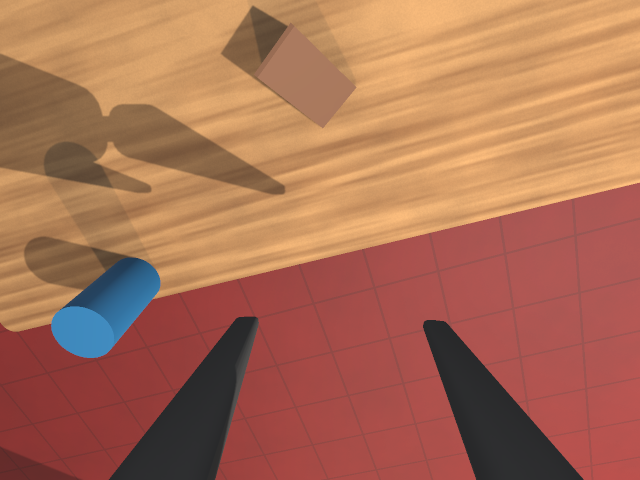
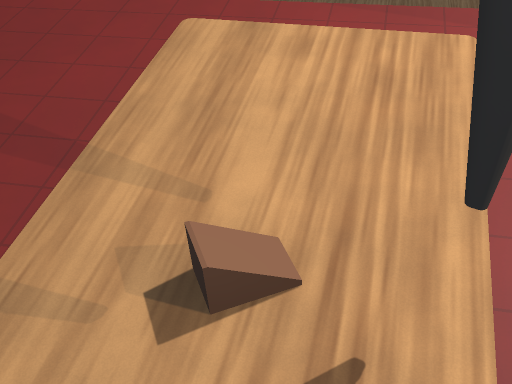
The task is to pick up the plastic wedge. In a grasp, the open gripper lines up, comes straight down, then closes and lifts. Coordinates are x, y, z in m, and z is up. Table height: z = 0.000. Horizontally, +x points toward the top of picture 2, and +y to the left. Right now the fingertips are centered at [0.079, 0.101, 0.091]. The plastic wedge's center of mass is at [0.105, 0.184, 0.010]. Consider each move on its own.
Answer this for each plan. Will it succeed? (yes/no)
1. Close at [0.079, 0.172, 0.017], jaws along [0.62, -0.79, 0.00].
no
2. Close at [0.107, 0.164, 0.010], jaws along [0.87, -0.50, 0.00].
no
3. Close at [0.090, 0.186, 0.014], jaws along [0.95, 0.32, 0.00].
yes
